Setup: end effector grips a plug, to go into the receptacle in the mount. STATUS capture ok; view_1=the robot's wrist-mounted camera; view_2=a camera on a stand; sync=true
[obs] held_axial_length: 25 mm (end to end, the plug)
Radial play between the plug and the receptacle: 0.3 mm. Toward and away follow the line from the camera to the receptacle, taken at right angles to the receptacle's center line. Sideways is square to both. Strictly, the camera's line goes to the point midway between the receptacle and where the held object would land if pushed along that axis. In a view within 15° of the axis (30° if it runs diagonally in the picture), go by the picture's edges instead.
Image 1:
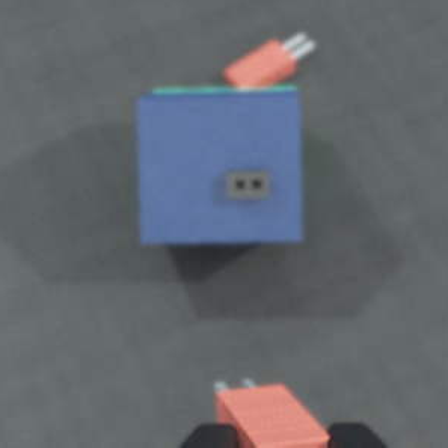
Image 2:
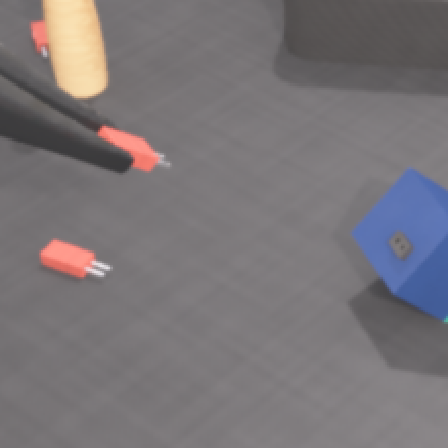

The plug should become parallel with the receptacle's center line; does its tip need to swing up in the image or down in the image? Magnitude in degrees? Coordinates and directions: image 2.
Down, 6.6°
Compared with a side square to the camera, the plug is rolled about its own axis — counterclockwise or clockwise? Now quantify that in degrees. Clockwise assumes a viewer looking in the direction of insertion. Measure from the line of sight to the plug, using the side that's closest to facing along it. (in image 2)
Unclear from this view: probably between 62.0° clockwise and 13.0° clockwise. I'd look again from closer, or from another side.
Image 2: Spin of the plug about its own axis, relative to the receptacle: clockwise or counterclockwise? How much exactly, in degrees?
0.0°
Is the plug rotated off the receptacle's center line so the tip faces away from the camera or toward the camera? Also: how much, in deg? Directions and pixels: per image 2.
Away, 15.7°
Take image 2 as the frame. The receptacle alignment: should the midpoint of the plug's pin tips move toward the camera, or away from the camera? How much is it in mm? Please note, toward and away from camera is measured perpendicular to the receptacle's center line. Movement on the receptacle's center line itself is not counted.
Toward, 4.4 mm
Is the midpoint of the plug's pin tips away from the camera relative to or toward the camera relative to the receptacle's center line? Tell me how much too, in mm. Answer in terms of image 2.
Away, 4.4 mm
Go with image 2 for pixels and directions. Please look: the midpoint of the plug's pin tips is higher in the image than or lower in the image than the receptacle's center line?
Lower
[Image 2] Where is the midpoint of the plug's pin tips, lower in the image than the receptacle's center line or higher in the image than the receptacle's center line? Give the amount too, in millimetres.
Lower, 12.1 mm
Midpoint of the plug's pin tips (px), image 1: (232, 385)
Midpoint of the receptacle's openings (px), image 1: (248, 184)
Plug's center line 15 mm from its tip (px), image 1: (266, 428)
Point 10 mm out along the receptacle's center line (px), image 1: (247, 191)
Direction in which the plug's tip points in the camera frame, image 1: [-0.24, -0.02, 0.97]
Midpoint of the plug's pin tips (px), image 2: (165, 161)
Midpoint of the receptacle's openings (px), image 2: (398, 244)
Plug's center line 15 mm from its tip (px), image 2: (130, 150)
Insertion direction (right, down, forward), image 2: [0.59, 0.36, 0.72]
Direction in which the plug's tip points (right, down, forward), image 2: [0.45, 0.16, 0.88]
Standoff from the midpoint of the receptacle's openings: 89.5 mm
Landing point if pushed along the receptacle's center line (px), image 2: (372, 272)
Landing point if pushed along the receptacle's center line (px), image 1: (248, 246)
